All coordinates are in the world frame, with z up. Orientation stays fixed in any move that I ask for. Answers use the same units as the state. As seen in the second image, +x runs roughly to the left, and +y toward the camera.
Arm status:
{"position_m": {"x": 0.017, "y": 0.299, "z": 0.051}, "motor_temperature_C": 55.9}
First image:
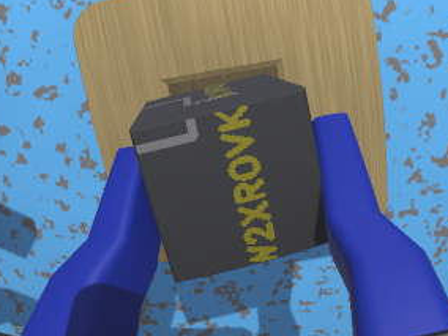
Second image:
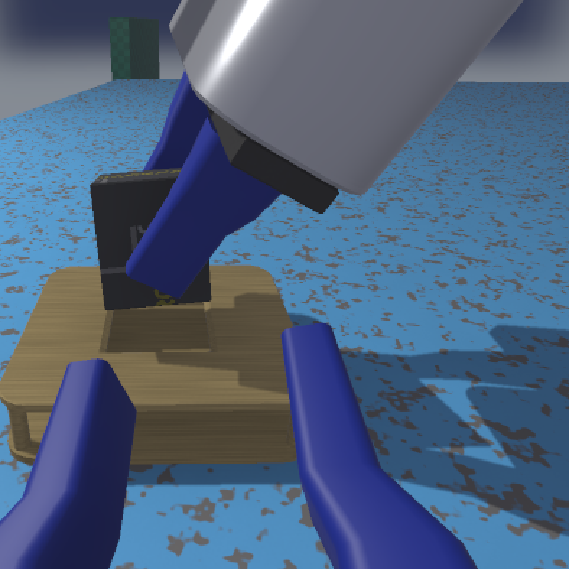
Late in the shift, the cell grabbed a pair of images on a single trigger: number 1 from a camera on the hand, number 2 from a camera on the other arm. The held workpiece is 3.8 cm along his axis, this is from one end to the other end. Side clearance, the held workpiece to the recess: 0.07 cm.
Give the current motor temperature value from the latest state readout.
55.9 C

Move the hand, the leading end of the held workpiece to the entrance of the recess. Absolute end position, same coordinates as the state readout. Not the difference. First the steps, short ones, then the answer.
Now at {"x": 0.017, "y": 0.299, "z": 0.051}
Move by {"x": 0.000, "y": -0.003, "z": -0.014}
x: 0.017 + 0.000 = 0.017
y: 0.299 - 0.003 = 0.296
z: 0.051 - 0.014 = 0.037
So: {"x": 0.017, "y": 0.296, "z": 0.037}
